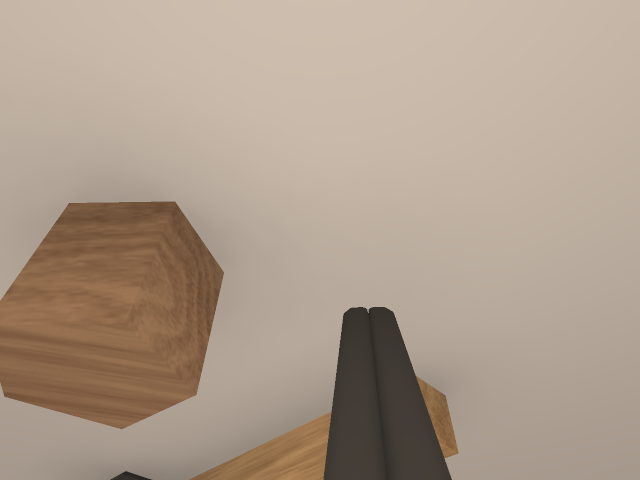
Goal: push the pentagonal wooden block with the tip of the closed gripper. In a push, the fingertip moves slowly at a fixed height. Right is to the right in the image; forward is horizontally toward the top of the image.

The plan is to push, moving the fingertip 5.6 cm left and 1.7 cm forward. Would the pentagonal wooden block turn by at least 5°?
Yes

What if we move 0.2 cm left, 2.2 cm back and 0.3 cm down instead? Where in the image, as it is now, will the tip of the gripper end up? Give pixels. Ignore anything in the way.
(354, 354)

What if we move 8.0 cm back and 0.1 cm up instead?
(352, 452)

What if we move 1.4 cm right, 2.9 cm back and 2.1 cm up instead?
(420, 446)

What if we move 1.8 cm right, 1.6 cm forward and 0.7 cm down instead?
(442, 250)

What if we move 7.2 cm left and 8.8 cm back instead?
(167, 461)
